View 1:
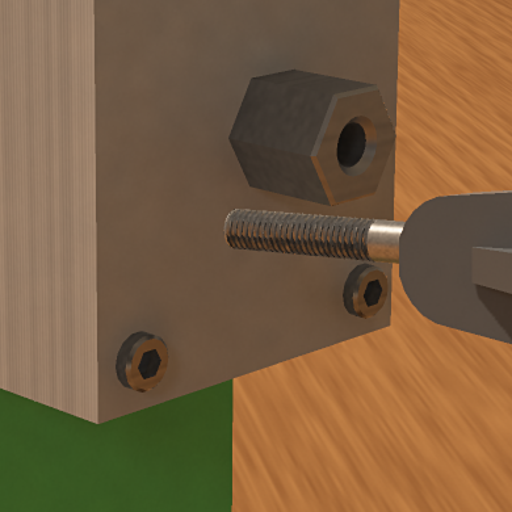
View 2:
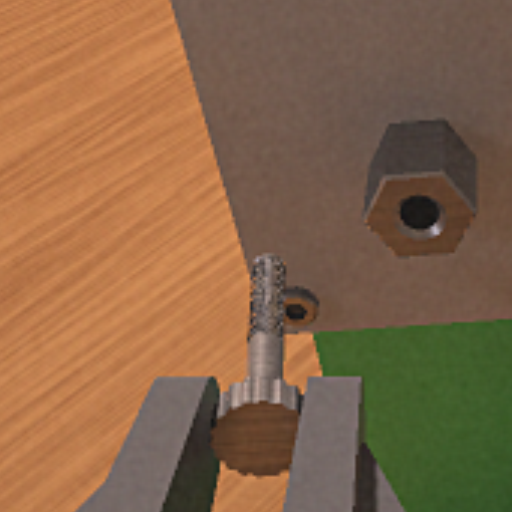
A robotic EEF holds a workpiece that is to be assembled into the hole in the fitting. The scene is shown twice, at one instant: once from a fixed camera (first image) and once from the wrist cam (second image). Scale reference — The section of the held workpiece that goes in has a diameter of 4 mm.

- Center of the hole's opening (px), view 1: (357, 146)
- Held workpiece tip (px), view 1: (234, 228)
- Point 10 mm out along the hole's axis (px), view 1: (434, 162)
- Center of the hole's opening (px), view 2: (419, 217)
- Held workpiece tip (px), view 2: (269, 267)
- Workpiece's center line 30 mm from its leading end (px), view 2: (261, 433)
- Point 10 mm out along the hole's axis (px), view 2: (416, 271)
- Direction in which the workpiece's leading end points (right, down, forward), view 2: [-0.10, -0.55, 0.83]
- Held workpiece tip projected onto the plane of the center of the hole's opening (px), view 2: (269, 263)
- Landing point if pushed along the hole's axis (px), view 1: (230, 227)

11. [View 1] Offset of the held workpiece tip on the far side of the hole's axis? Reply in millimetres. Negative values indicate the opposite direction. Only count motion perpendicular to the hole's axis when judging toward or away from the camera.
-16.0

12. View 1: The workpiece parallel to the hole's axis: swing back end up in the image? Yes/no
No

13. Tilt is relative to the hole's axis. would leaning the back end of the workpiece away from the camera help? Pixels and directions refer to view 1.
no

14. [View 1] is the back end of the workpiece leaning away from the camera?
yes

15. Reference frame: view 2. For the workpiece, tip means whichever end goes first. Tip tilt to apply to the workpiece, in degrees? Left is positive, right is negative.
-6°

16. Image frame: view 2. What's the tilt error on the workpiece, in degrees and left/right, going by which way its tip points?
6° left
